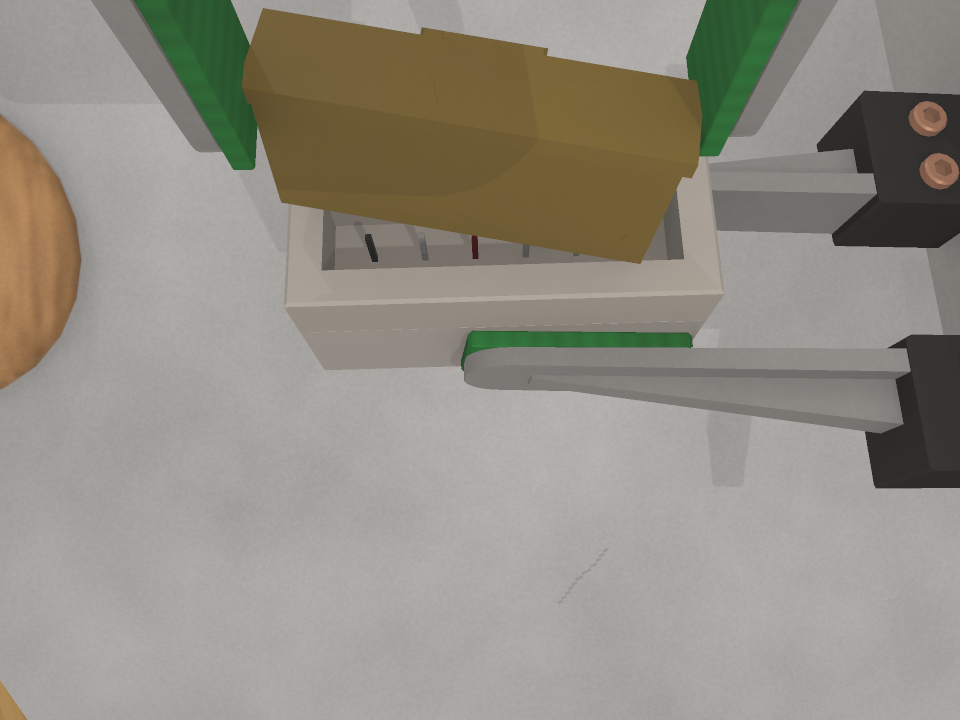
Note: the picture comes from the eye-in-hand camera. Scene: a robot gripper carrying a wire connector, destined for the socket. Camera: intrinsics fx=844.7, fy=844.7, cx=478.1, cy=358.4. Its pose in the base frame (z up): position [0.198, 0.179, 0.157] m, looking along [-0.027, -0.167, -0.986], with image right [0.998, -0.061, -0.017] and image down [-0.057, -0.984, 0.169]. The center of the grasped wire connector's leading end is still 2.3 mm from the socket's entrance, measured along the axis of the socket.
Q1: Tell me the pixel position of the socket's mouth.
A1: (501, 226)
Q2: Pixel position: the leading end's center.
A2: (466, 201)
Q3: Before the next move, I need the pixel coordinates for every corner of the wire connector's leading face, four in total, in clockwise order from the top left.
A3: (300, 139), (646, 198), (639, 265), (281, 204)
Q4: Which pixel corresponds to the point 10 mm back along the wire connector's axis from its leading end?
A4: (470, 146)
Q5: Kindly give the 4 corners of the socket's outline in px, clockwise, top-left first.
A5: (323, 195), (676, 184), (684, 259), (321, 270)
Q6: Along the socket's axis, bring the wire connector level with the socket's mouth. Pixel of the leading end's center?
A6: (467, 211)
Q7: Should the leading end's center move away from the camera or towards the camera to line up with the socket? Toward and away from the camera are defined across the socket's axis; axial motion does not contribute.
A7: towards
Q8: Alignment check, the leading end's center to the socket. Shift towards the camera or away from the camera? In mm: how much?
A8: 2 mm towards
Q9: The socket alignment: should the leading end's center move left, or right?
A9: right
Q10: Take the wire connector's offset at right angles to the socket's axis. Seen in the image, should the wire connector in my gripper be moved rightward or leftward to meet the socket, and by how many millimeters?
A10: Rightward, 4 mm
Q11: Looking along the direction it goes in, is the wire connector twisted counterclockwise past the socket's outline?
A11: No.
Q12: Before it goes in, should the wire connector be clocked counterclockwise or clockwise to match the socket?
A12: counterclockwise
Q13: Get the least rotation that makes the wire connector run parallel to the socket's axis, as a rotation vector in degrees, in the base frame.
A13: [4, -4, 2]
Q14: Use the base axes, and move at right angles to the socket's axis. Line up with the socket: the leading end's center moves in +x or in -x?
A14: +x
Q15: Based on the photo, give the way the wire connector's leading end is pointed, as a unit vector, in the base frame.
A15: [-0.10, -0.52, -0.85]
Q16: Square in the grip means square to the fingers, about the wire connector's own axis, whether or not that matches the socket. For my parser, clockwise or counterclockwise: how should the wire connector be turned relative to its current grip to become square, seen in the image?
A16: counterclockwise
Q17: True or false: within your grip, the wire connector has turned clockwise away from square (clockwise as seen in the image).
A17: True
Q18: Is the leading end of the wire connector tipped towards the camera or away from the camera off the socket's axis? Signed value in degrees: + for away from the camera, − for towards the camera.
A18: -3.9
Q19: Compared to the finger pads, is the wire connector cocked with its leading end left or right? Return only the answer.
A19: left
